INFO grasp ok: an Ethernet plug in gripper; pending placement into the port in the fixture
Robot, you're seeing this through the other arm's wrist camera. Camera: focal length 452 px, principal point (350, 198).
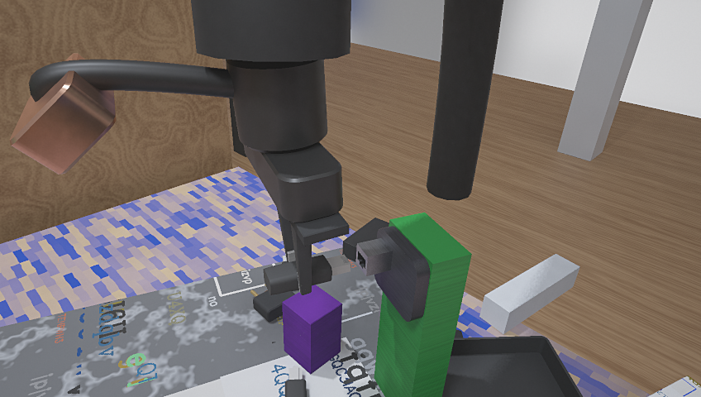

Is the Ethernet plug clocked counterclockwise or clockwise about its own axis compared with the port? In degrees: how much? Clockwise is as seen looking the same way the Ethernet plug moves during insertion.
Unclear from this view: somewhere between 23.0° clockwise and 5.0° counterclockwise. A closer look or another angle would help.
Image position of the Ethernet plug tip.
(347, 262)
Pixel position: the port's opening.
(361, 259)
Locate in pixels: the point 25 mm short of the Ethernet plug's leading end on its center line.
(313, 270)
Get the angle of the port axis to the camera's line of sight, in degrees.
68.0
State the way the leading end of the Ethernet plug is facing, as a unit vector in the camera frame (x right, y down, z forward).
[0.91, -0.16, 0.38]
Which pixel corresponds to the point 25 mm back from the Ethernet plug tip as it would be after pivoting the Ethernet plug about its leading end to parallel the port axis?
(313, 270)
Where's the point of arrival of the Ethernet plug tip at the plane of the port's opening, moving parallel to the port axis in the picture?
(361, 259)
